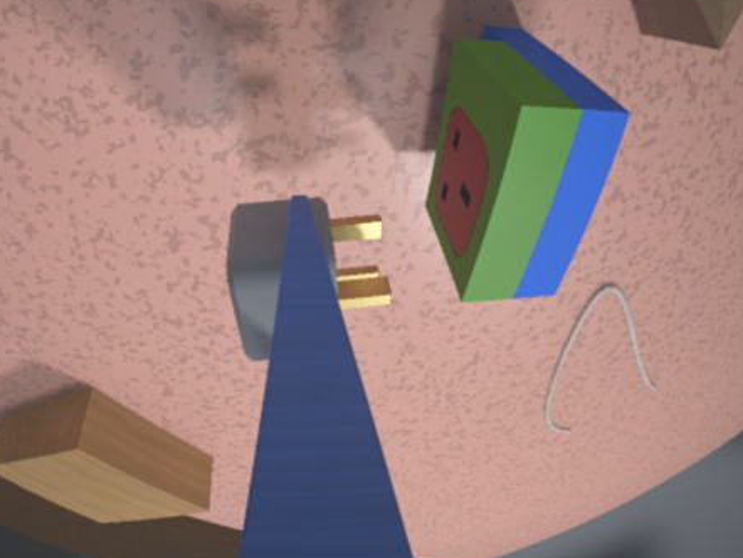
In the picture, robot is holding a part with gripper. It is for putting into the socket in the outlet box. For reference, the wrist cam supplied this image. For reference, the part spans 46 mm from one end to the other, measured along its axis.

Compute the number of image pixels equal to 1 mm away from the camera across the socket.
1.1

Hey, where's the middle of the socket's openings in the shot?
[458, 181]

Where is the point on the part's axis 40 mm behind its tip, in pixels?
[257, 283]

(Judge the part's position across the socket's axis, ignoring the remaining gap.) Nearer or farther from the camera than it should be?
nearer

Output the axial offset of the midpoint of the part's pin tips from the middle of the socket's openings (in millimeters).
27.9 mm

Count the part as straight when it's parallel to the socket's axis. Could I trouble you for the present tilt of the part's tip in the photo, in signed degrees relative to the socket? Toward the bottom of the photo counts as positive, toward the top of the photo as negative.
-5°

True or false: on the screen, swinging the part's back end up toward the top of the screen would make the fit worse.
False

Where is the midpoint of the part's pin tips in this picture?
[385, 272]

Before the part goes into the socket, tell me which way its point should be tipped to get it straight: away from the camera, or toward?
Away

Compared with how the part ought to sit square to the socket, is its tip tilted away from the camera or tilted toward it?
Toward it

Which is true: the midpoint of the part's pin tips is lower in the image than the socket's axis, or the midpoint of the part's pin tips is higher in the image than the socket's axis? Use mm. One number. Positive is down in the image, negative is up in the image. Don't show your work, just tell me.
+28.8

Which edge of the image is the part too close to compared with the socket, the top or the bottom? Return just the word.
bottom
